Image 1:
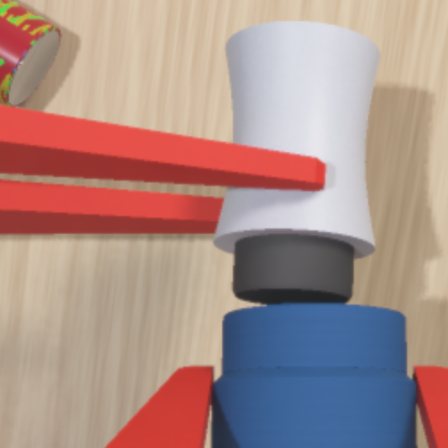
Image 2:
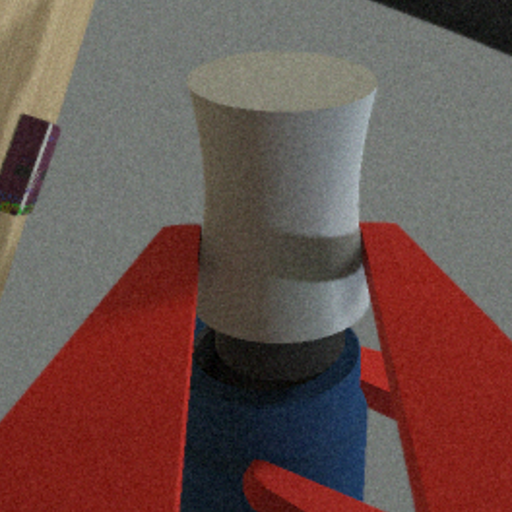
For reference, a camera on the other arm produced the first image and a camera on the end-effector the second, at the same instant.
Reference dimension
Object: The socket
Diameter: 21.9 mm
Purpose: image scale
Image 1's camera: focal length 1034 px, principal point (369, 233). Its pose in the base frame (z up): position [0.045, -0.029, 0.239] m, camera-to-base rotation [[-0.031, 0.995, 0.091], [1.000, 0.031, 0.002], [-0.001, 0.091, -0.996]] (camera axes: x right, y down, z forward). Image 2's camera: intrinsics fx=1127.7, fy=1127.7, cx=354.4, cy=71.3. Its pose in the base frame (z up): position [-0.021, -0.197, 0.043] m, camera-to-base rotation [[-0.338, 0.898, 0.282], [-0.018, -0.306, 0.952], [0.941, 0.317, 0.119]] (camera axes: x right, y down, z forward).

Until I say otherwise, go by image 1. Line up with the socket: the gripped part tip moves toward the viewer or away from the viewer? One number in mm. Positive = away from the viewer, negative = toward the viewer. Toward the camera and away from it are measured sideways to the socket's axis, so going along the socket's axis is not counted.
2.4

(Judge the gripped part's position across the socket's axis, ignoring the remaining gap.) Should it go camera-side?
No.

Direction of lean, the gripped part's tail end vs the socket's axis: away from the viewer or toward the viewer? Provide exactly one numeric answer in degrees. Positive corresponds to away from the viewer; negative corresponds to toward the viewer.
0

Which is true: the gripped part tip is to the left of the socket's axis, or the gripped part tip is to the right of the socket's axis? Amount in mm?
3.8 mm left
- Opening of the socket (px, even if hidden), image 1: (314, 316)
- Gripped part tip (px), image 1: (292, 298)
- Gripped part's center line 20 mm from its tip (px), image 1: (297, 184)
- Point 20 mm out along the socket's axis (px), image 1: (315, 203)
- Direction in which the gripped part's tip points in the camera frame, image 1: [-0.03, 0.97, -0.22]
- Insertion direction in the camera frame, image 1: [0.01, 0.98, -0.22]
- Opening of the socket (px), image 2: (265, 346)
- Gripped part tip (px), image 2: (280, 345)
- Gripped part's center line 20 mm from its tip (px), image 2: (281, 230)
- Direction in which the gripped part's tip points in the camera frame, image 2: [-0.03, 0.95, 0.31]
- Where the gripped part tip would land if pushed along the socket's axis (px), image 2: (280, 360)
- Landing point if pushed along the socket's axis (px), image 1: (292, 314)

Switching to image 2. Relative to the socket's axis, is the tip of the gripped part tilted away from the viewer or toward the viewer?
Toward
